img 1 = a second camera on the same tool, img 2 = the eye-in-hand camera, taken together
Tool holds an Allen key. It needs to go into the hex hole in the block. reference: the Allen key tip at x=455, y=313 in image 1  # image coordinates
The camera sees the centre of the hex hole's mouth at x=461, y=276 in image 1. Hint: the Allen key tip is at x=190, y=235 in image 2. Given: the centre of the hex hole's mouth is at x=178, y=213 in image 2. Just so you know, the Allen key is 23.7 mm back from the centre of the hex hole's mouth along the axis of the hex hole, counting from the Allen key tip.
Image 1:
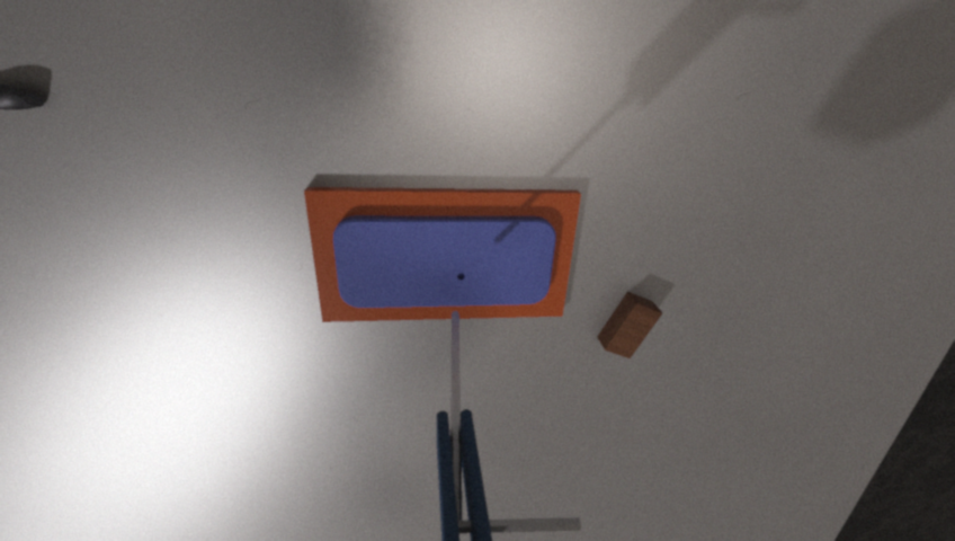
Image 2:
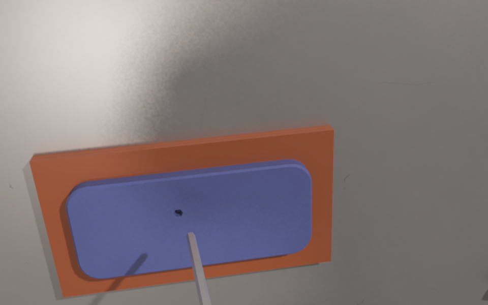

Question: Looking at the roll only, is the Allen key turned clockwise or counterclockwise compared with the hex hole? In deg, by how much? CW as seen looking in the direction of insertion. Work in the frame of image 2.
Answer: Hard to tell from this view: somewhere between 16 degrees clockwise and 19 degrees counterclockwise. A closer look or another angle would help.
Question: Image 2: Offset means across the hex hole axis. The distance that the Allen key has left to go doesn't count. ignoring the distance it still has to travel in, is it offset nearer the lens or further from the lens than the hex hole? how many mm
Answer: nearer the lens, 5 mm
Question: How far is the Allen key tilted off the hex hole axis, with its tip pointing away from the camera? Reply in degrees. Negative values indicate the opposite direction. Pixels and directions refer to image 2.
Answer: +4
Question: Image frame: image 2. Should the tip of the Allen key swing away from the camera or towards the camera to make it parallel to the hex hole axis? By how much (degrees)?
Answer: 4 degrees towards
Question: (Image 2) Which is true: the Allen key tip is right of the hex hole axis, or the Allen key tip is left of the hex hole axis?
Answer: right
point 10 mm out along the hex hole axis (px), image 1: x=463, y=287
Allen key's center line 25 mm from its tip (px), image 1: x=455, y=356
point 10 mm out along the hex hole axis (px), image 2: x=178, y=227
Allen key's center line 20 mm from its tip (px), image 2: x=197, y=266
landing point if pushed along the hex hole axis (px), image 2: x=187, y=202
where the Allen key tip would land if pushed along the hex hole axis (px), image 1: x=452, y=285
